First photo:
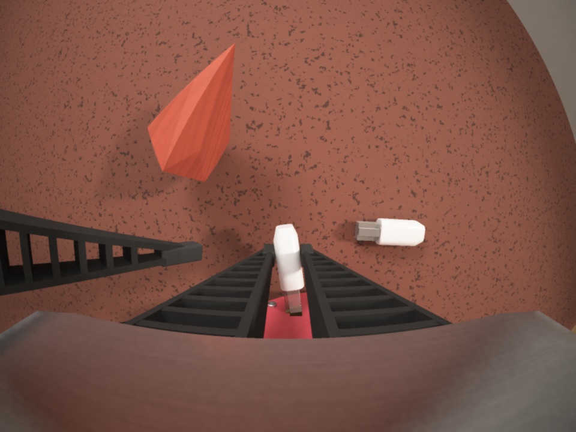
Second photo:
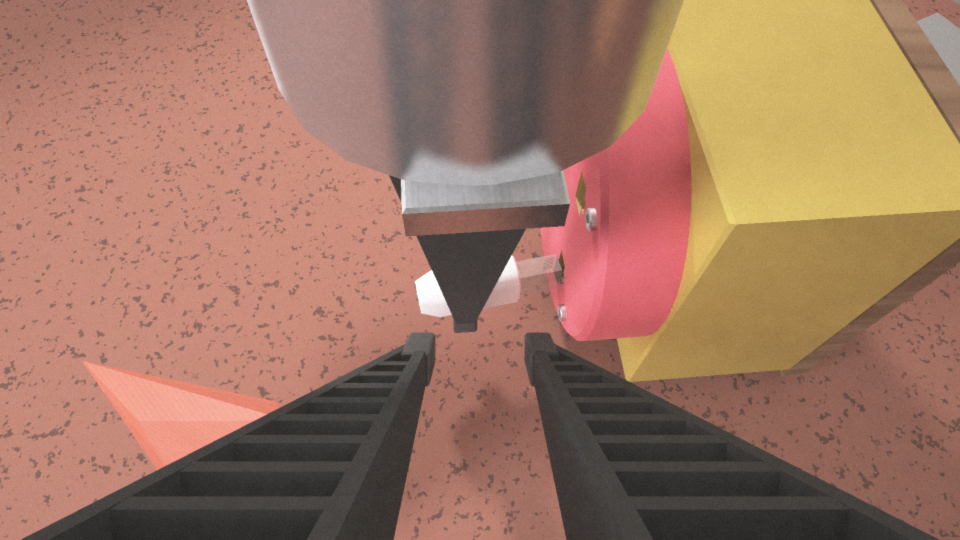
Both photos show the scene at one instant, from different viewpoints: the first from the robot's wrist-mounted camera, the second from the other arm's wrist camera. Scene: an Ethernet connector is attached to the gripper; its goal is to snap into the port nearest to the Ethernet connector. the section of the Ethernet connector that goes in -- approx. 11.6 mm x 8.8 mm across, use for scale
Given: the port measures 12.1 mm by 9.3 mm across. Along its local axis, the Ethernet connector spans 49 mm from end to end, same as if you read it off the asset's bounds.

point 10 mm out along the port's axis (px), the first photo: (296, 295)
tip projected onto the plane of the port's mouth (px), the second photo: (560, 270)
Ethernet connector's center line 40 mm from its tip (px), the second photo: (444, 292)
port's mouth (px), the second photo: (560, 267)
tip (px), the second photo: (557, 270)
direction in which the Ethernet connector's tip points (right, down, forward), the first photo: [0.14, 0.98, 0.14]
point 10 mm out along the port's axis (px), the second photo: (532, 269)

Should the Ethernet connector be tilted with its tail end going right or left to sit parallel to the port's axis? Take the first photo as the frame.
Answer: right

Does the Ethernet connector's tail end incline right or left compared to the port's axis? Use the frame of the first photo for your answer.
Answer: left
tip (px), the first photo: (295, 308)
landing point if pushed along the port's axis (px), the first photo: (295, 309)

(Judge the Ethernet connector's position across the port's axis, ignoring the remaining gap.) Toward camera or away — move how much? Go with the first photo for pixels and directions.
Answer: 2 mm toward the camera.
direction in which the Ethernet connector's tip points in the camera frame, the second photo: [0.98, -0.19, 0.12]
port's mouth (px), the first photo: (295, 311)
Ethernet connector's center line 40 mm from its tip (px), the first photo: (286, 242)

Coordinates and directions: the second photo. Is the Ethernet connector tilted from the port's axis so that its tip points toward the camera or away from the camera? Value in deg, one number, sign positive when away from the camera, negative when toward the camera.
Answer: 3

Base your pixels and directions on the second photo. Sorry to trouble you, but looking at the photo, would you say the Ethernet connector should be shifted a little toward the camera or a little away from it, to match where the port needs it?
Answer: toward

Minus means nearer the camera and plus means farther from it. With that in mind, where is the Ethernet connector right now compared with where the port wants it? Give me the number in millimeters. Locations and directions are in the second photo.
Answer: +2 mm
